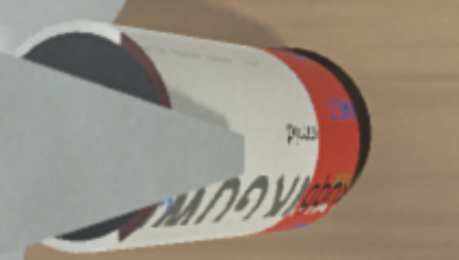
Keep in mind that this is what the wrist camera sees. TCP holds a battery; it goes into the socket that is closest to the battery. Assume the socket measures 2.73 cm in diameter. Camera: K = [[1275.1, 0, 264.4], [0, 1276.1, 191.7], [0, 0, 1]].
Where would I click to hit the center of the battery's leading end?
(278,142)
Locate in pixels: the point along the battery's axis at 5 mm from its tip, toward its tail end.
(262,141)
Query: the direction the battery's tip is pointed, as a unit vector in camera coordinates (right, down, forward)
[0.47, -0.02, 0.88]
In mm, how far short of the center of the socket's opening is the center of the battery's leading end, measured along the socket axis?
Hard to tell when looking along the axis: about 6 to 27 mm. A side view would settle it.
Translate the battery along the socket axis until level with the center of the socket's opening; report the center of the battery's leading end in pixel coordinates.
(292,132)
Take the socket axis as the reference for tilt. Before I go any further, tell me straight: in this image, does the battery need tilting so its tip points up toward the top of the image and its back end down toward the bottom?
Yes
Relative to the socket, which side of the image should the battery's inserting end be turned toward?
Left
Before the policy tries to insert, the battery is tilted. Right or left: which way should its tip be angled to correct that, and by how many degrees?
Left, 20 degrees
